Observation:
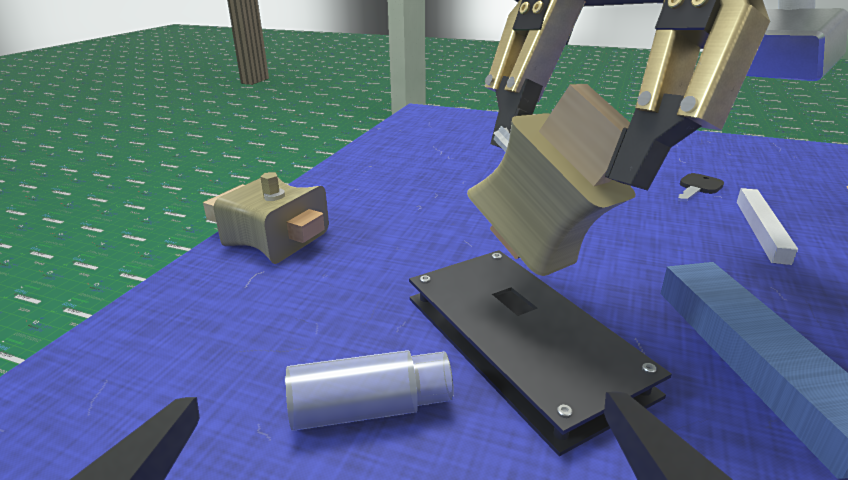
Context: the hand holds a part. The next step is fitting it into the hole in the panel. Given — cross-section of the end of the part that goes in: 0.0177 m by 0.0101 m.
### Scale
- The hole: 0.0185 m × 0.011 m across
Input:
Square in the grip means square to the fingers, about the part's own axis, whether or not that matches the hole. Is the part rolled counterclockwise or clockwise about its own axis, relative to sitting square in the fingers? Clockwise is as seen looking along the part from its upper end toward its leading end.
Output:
counterclockwise
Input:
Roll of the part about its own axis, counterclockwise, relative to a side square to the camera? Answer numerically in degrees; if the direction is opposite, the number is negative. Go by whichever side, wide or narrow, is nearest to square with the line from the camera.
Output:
-22.1
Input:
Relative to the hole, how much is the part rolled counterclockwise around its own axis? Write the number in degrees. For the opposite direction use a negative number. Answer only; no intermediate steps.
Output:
10.8
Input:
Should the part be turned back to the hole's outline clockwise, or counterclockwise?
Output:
clockwise
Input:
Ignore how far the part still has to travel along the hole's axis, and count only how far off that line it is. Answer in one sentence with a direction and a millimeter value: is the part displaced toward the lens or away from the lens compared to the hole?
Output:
It is displaced 3.9 mm away from the lens.
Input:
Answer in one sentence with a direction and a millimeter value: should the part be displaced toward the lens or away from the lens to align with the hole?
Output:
It should be displaced 3.9 mm toward the lens.
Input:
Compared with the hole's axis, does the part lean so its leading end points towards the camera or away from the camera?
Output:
away
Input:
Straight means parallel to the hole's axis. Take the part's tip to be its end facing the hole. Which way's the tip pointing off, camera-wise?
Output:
Away from the camera.
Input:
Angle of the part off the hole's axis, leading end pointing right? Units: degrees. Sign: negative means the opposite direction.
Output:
-25.7
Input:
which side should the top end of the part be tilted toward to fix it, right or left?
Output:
left
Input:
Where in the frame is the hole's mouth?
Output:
[514, 301]
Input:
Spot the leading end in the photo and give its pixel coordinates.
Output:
[509, 241]
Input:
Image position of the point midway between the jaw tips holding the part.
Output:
[558, 164]
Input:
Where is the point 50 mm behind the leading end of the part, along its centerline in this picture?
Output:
[578, 150]
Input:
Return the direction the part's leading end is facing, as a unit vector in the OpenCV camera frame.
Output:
[-0.39, 0.66, 0.64]
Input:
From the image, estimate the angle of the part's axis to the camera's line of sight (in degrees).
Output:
54.6 deg
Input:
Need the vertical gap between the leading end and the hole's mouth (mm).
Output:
26.8 mm
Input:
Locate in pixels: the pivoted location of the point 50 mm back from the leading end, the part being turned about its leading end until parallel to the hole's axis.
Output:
[518, 124]
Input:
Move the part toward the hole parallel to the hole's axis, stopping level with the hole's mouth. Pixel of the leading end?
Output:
[505, 295]
